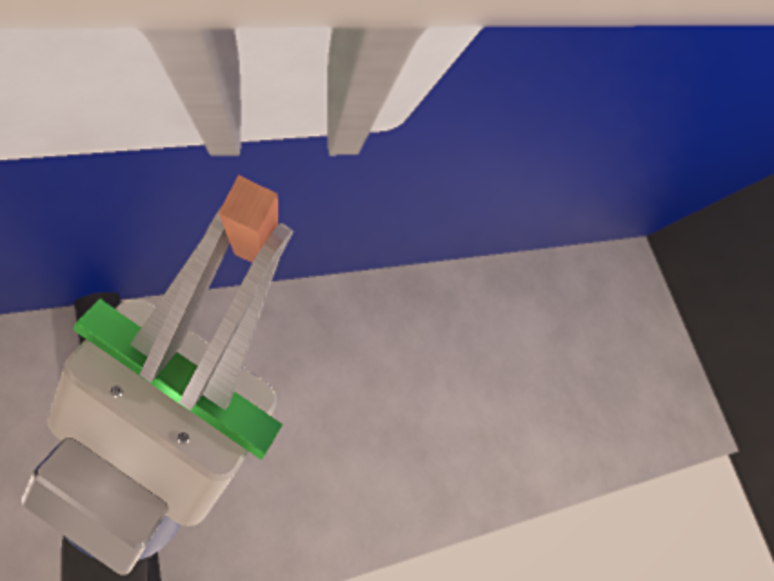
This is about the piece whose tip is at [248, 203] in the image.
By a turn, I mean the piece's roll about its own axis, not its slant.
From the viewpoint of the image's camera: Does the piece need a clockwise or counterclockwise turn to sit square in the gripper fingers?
Clockwise
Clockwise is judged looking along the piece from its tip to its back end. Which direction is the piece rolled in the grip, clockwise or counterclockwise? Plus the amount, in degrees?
7 degrees counterclockwise
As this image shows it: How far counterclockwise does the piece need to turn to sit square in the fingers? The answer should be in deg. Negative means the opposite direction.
-7
